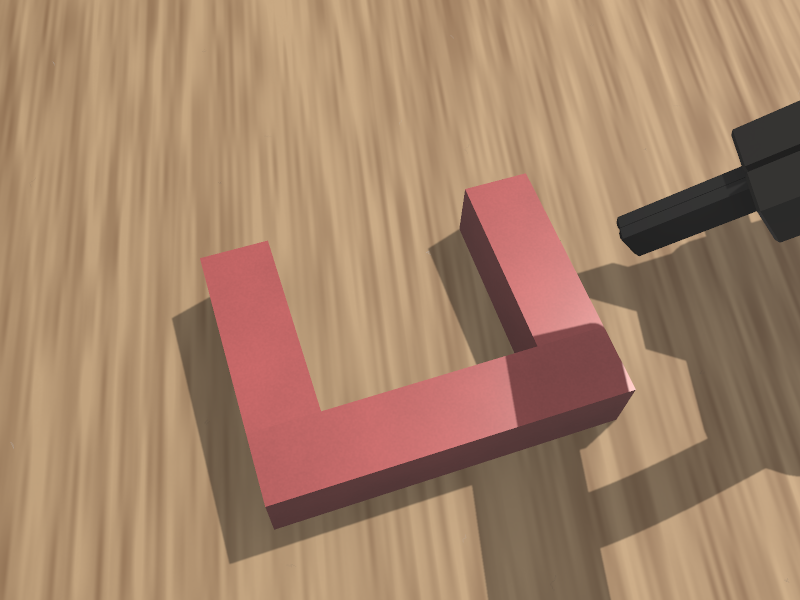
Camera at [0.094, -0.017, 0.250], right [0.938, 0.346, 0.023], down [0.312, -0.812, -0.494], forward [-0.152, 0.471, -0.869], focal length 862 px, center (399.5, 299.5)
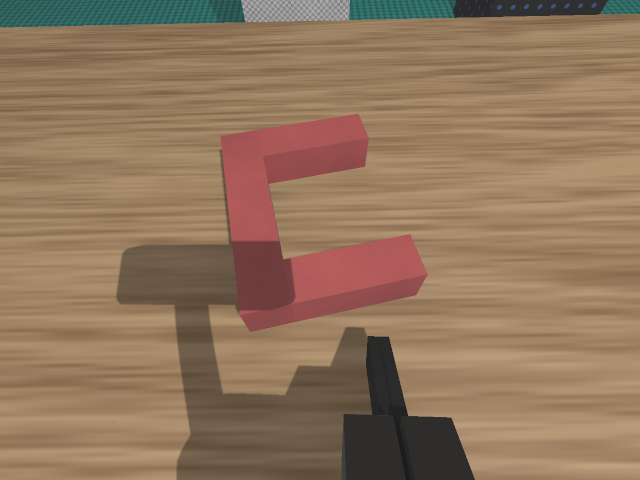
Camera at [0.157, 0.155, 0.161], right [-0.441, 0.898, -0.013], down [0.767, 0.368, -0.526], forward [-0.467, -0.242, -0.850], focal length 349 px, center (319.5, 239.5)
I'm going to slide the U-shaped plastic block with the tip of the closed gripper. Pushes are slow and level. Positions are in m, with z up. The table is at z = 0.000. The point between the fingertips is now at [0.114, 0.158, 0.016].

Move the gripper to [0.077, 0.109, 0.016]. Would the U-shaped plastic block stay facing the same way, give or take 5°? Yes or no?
Yes

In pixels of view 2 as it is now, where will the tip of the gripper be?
[310, 236]

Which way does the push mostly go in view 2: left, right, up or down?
up

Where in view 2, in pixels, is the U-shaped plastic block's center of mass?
[294, 212]

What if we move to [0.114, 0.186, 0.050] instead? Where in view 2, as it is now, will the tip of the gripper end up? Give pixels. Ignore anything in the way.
[477, 361]

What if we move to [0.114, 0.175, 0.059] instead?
[451, 337]
